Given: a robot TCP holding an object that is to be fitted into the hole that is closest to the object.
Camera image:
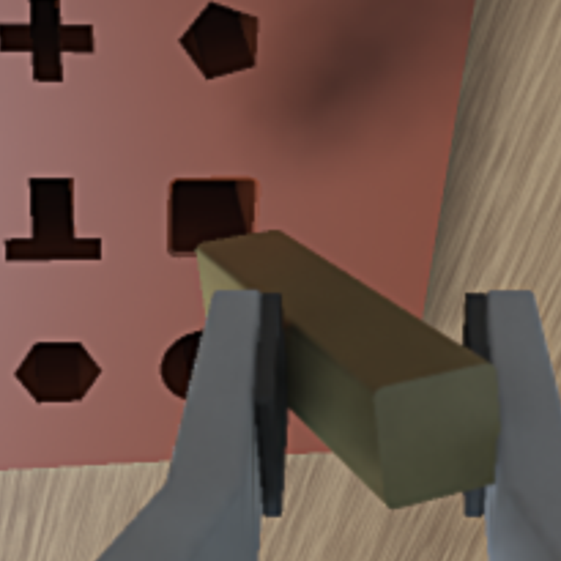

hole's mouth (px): [213, 218]
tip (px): [245, 279]
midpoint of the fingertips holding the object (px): [373, 352]
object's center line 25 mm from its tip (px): [306, 328]
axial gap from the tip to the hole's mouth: 2.27 cm
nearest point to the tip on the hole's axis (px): [235, 306]
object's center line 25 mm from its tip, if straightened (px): [276, 397]
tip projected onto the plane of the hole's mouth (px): [222, 192]

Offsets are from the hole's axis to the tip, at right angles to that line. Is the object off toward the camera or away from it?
toward

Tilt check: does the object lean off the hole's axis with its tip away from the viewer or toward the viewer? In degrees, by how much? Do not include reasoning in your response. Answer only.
18° away

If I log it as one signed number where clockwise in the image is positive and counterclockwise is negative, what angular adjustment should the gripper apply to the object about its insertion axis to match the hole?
7°

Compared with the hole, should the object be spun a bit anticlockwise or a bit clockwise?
clockwise

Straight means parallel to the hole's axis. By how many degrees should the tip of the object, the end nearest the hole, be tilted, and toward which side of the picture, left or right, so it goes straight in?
12° to the right

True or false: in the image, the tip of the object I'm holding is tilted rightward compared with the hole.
False
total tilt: 21°
